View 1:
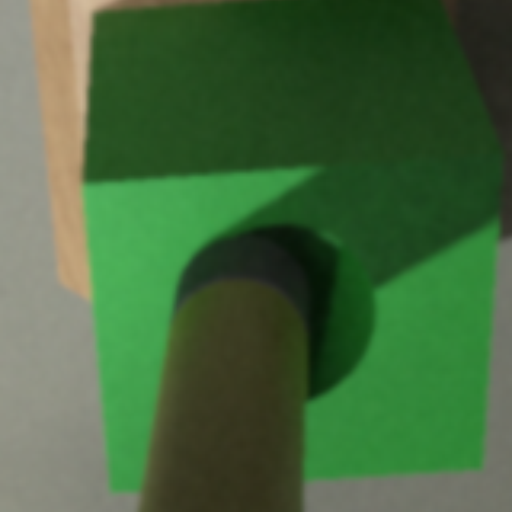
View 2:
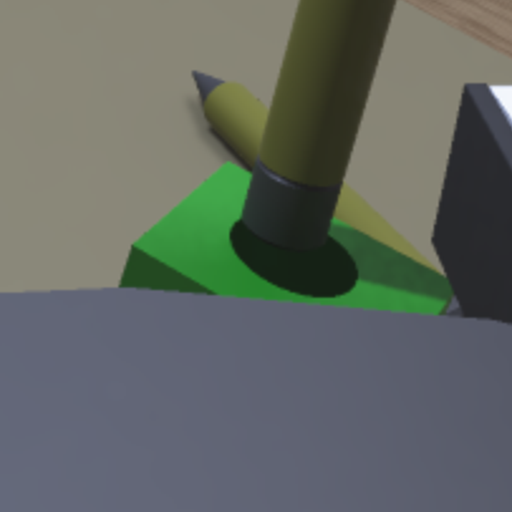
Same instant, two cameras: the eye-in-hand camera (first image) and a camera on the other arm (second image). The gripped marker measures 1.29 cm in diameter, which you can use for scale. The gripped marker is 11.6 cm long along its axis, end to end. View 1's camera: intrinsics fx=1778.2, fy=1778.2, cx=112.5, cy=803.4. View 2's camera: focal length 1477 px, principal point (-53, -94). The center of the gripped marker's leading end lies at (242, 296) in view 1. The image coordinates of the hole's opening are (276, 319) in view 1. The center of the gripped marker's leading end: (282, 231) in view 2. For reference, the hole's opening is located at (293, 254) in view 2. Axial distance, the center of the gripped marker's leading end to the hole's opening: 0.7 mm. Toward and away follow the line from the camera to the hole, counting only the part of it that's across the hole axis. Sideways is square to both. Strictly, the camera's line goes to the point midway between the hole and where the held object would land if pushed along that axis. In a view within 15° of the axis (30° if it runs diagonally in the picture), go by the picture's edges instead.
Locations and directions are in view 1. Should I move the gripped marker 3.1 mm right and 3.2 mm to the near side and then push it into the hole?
No. That move goes the wrong way. Swing the gripped marker's back end 4.4° right and 3.4° to the far side, pivoting on its leading end. Shift the gripped marker 3.1 mm right and 3.2 mm to the far side. Then slide it straight in.
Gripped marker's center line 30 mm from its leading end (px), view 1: (227, 439)
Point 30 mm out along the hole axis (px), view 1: (297, 479)
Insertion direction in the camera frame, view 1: [0.01, -0.66, 0.75]
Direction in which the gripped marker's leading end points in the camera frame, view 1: [0.10, -0.62, 0.78]
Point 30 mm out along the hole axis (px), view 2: (358, 81)
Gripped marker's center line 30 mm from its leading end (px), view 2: (333, 50)
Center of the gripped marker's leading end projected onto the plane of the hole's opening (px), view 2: (280, 234)
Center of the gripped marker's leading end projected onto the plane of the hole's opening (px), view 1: (241, 293)
